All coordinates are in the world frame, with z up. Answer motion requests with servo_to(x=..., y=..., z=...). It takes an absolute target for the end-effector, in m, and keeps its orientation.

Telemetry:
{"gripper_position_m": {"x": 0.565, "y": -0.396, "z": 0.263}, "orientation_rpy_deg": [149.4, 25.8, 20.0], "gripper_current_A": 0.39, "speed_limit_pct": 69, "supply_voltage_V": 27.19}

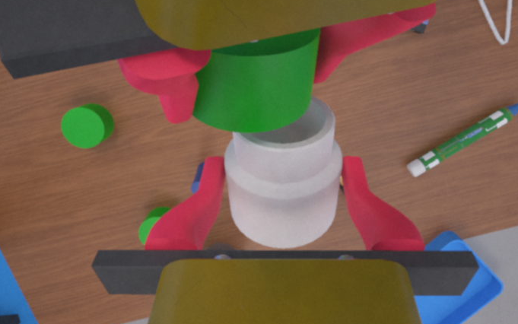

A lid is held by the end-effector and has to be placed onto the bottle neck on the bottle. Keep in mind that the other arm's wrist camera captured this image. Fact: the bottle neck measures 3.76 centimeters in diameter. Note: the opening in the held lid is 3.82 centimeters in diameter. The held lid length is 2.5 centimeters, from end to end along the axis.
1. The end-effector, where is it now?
{"x": 0.565, "y": -0.396, "z": 0.263}
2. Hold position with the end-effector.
servo_to(x=0.565, y=-0.396, z=0.263)
